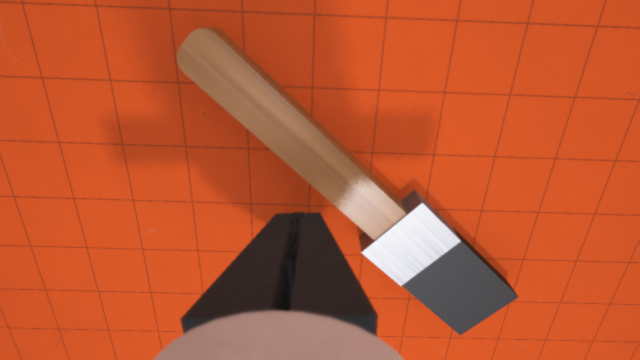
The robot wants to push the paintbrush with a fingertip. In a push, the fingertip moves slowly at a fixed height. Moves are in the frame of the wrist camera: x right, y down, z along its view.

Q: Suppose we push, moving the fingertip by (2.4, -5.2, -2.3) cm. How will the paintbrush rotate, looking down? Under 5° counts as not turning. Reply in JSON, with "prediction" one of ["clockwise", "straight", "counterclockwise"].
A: {"prediction": "clockwise"}
